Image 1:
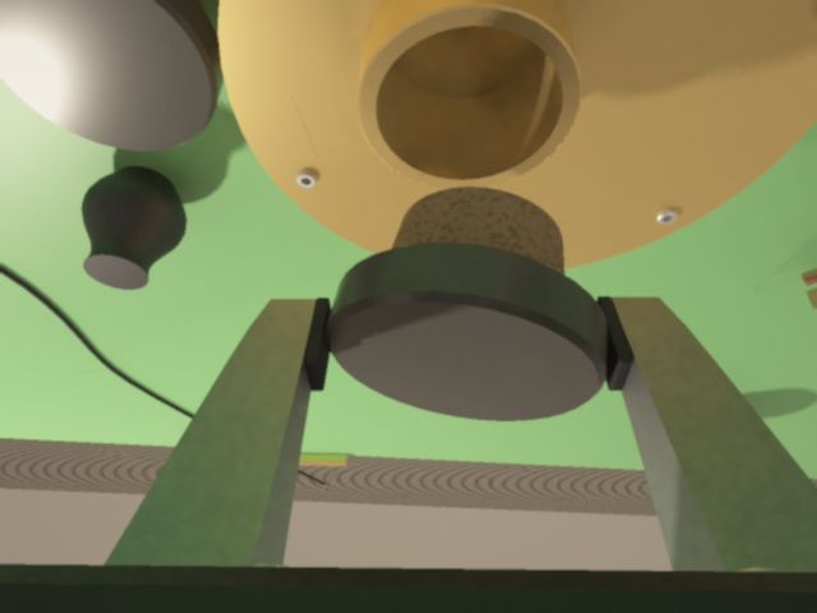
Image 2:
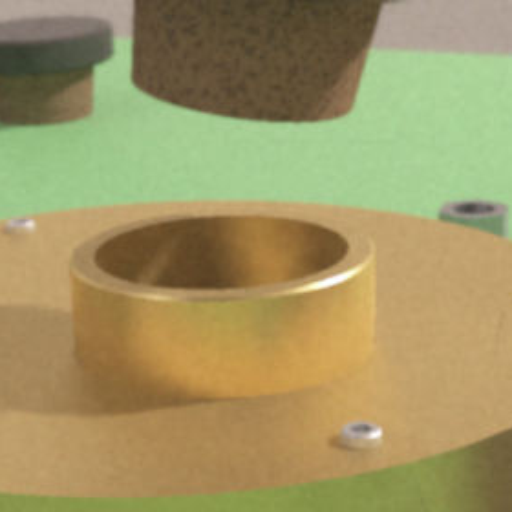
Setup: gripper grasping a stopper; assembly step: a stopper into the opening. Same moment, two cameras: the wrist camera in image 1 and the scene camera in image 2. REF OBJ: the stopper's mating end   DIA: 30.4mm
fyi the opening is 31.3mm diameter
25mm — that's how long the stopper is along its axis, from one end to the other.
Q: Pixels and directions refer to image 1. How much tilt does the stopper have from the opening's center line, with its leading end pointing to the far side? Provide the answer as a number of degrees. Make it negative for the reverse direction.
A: 0

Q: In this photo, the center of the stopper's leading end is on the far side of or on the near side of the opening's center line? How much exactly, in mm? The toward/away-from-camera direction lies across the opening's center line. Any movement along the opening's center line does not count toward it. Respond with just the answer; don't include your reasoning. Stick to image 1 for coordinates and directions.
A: 14 mm to the far side

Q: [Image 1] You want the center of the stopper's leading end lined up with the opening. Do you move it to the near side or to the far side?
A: Near side

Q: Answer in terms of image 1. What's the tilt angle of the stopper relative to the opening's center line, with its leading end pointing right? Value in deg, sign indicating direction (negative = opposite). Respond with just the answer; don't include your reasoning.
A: 10

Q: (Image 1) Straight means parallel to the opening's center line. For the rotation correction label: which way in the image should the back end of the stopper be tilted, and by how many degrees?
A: Right, 10°
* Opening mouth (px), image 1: (468, 113)
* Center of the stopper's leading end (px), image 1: (479, 242)
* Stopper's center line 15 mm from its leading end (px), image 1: (467, 316)
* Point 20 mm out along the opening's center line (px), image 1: (473, 202)
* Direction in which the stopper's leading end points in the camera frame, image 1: [0.19, -0.85, 0.49]
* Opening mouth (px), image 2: (220, 250)
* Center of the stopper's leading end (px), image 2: (241, 91)
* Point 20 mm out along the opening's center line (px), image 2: (215, 87)
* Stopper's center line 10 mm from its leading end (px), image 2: (253, 11)
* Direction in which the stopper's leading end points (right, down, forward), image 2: [-0.10, 0.89, 0.44]
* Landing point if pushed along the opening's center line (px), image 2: (244, 218)
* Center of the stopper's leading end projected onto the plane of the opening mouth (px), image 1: (474, 173)
